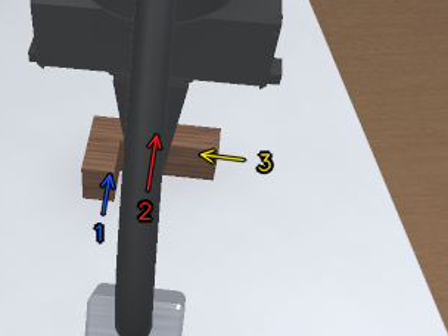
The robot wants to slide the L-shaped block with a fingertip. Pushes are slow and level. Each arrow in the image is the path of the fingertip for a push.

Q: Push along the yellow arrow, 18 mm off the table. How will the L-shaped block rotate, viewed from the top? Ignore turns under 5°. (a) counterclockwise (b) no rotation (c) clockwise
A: b
